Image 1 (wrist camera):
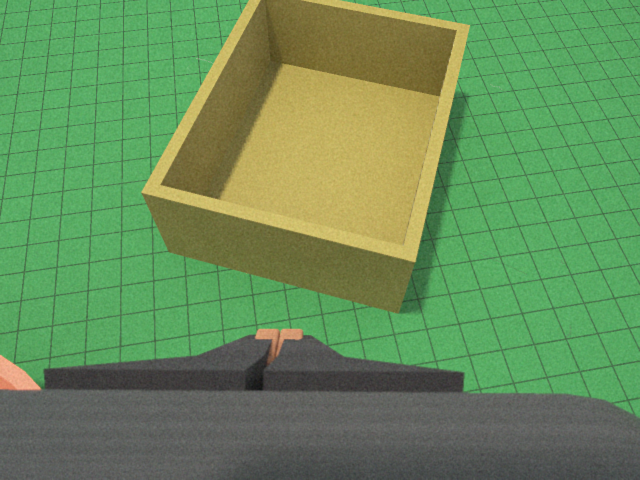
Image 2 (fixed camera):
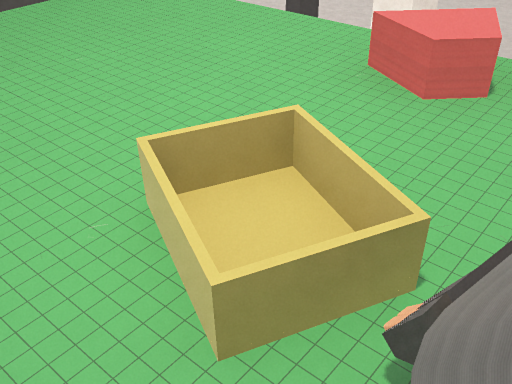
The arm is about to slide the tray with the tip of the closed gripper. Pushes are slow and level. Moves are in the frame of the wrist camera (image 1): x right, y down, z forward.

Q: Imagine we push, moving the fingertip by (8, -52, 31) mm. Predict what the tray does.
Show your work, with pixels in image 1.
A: The push goes from (280, 346) to (312, 169).
In image 1, it goes mostly up.
The center of mass is at (322, 145). Projected to the push's height, it's at (322, 130).
The push's line passes through the center of mass.
Pushing up, through the center of mass, slides it with almost no turn.
Answer: It slides along with almost no turn.
